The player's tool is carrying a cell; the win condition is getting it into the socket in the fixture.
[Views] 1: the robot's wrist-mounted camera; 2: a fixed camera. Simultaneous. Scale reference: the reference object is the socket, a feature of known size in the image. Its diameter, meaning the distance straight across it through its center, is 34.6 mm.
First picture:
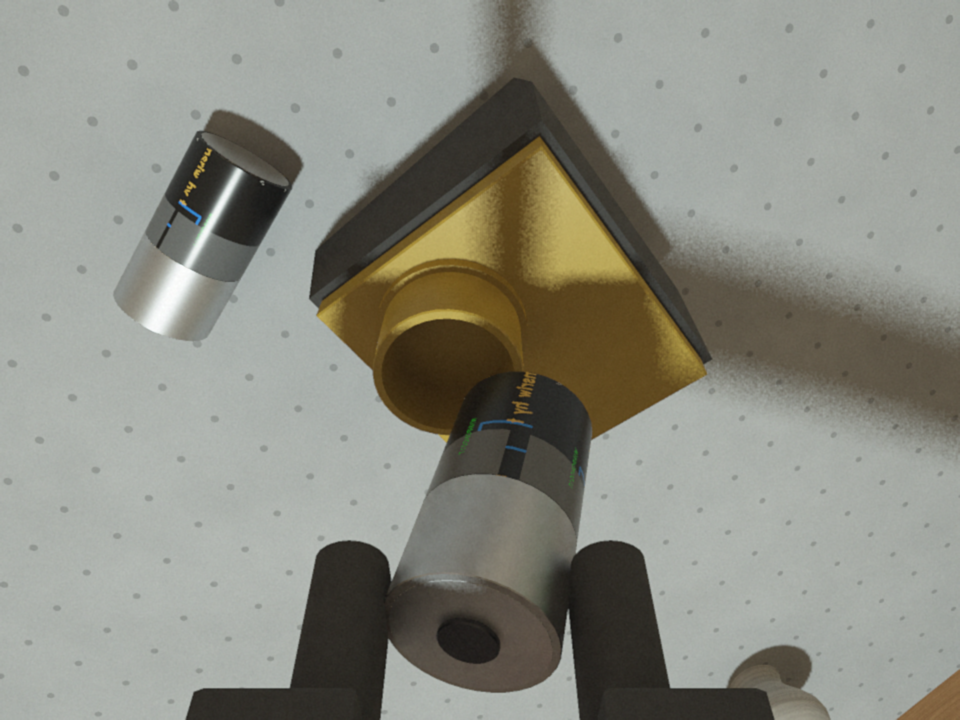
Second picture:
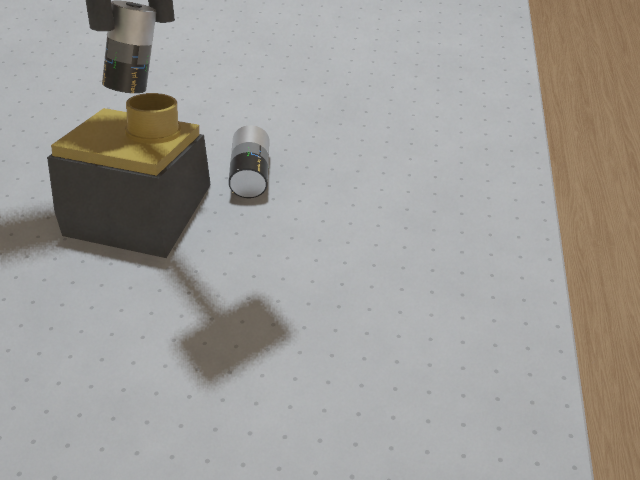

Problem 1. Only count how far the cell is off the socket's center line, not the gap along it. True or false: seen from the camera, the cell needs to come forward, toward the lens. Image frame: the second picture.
False
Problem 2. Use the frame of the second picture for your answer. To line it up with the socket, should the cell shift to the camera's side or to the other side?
the other side
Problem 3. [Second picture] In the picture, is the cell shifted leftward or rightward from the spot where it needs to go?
It's shifted leftward.
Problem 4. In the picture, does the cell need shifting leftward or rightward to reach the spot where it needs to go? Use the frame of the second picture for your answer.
It needs shifting rightward.
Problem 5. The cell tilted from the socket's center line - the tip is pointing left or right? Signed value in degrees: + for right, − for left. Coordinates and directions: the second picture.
-10
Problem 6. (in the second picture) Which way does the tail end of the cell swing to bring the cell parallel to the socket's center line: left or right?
left
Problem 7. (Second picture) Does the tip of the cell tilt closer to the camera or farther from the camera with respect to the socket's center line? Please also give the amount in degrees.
6° closer
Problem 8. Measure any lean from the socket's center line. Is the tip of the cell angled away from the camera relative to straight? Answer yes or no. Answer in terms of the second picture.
no
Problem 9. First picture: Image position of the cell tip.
(524, 426)
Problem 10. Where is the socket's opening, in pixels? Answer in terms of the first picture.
(448, 376)
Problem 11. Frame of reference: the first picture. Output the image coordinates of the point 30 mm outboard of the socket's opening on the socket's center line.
(442, 451)
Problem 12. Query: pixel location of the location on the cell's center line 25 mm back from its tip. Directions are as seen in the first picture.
(506, 496)
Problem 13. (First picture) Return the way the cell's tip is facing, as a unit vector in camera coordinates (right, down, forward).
[0.21, -0.54, 0.81]
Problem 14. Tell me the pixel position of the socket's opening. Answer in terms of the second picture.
(151, 102)
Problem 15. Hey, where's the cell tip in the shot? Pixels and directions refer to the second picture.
(124, 87)
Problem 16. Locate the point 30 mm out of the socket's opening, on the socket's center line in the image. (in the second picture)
(149, 64)
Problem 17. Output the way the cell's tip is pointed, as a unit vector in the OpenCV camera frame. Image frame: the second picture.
[-0.21, 0.90, 0.39]
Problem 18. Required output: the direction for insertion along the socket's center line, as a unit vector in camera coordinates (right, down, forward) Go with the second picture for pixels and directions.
[-0.06, 0.85, 0.52]
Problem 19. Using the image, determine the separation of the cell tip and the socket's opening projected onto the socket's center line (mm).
13.9
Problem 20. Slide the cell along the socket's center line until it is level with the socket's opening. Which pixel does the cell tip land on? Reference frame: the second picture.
(125, 104)
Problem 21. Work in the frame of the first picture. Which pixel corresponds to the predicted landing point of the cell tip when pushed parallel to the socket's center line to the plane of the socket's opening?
(522, 393)
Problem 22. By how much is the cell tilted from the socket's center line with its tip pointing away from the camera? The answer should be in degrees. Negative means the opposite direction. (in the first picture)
-1
